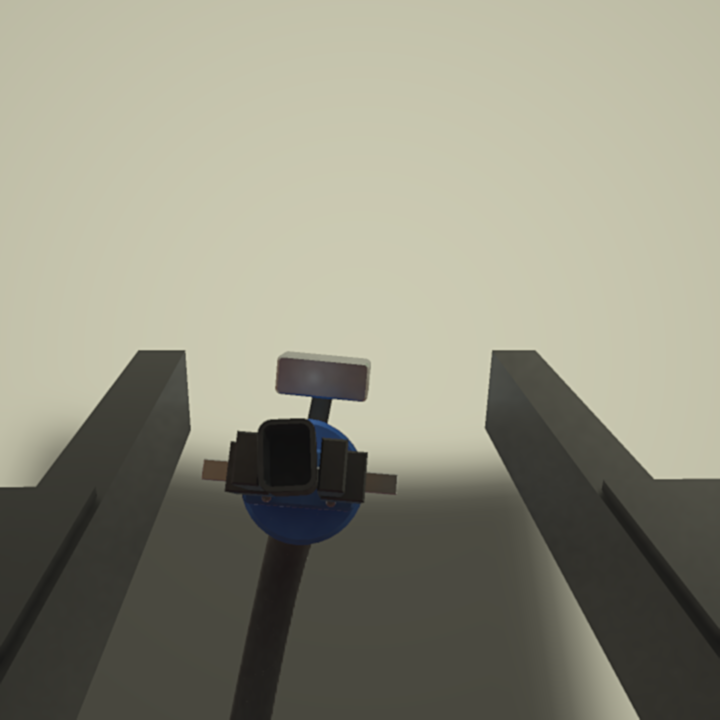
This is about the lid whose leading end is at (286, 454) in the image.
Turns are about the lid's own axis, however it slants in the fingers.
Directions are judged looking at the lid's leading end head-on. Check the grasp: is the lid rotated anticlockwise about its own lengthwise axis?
yes
